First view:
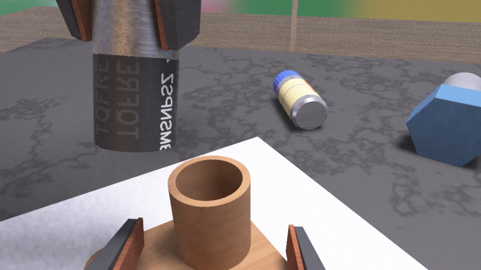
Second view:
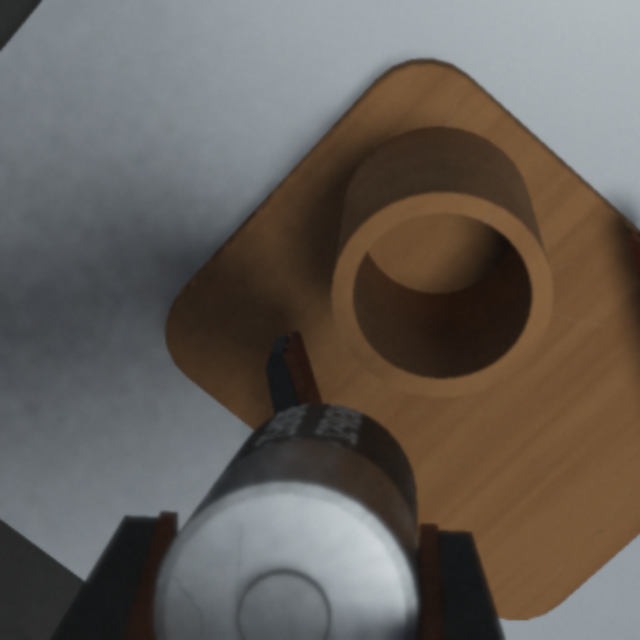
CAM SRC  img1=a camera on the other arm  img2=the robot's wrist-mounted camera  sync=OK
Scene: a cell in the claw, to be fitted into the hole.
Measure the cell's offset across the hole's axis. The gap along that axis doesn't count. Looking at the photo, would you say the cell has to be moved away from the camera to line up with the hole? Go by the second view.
No
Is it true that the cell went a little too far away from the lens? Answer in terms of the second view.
Yes
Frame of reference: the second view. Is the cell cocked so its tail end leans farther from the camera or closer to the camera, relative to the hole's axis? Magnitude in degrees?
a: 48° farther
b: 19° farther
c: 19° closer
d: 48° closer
c
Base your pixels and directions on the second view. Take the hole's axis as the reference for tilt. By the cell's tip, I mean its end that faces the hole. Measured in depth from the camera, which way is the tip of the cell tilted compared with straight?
Away from the camera
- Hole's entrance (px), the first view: (209,178)
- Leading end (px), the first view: (136,142)
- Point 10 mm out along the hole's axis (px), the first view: (207,157)
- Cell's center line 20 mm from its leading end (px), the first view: (137,81)
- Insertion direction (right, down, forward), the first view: [0.02, 0.86, 0.51]
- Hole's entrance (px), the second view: (442,297)
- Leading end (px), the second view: (321,498)
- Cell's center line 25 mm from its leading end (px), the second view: (306,547)
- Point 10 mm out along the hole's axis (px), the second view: (444,325)
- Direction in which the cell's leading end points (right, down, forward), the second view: [0.02, 0.01, 1.00]
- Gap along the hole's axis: 26 mm
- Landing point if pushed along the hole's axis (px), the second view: (332,409)
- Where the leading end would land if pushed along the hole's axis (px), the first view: (148,201)
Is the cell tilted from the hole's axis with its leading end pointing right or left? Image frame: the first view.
Left
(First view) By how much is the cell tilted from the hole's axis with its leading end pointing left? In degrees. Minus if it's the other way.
9
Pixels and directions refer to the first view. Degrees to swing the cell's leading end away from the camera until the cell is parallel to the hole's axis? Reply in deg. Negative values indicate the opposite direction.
17
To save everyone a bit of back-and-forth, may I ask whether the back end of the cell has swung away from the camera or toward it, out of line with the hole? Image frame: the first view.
Away
